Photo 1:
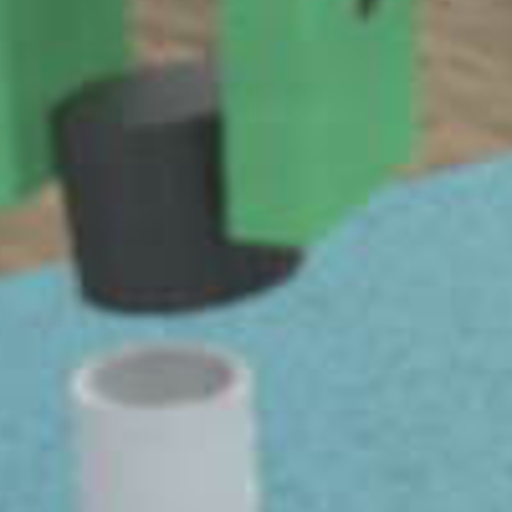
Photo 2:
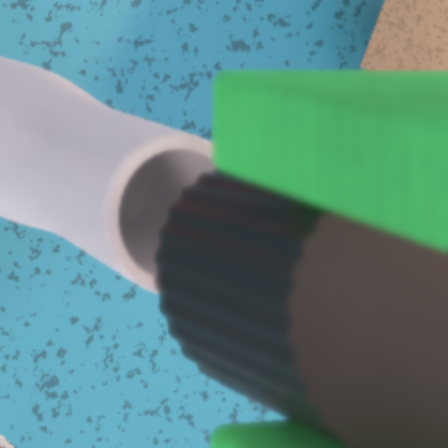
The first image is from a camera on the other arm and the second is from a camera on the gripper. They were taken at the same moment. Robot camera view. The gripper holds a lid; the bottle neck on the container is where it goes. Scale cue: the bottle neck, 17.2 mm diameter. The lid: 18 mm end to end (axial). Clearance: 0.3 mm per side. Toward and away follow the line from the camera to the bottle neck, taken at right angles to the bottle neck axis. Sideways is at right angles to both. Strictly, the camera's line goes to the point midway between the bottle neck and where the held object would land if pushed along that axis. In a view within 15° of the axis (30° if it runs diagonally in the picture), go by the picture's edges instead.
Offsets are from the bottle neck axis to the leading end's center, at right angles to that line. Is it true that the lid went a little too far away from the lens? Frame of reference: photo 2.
Yes
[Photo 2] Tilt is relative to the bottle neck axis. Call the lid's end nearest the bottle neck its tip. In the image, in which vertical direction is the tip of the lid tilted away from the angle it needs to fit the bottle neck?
Down
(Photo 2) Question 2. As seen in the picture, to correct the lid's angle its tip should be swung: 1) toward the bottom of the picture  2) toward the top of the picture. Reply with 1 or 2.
2
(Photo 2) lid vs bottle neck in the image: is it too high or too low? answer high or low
low
